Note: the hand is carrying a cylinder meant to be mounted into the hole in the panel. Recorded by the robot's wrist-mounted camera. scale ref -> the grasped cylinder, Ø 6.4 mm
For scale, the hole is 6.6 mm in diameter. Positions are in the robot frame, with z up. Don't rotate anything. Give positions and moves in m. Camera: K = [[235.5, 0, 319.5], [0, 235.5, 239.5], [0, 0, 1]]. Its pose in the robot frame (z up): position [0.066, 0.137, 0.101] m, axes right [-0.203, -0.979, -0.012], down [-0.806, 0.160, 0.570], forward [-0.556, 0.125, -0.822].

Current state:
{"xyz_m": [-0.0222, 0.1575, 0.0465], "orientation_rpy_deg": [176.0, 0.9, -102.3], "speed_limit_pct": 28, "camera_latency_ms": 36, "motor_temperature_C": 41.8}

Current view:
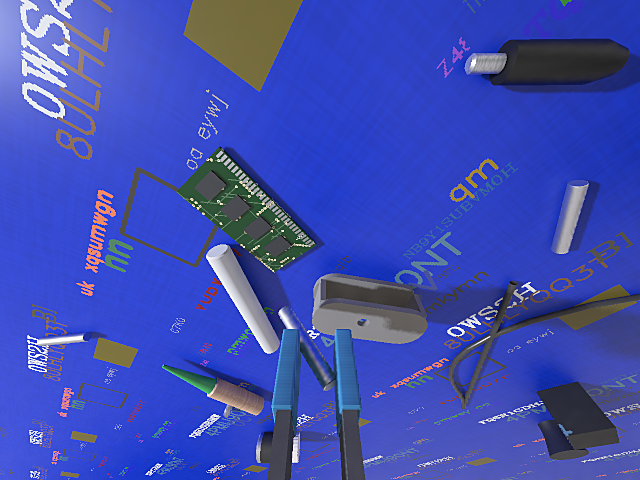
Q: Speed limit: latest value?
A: 28%
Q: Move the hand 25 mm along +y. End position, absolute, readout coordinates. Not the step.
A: [-0.0222, 0.1825, 0.0465]
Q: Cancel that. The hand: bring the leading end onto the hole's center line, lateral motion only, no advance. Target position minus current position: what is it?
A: [-0.0269, -0.0354, 0.0000]
